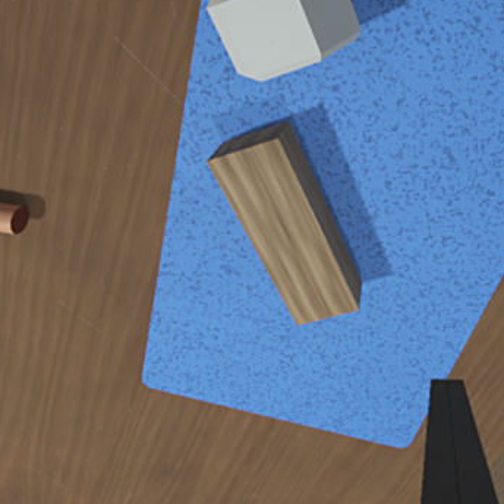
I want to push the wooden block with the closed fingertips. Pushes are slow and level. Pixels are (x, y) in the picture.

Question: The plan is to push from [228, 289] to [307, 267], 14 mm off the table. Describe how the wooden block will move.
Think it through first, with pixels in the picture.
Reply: In the picture, it goes mostly right.
The center of mass is at [293, 229].
The push's line passes below the center of mass.
Pushing right, below the center of mass, turns it counterclockwise.
Answer: It slides, and turns counterclockwise by about 20° (seen from above).
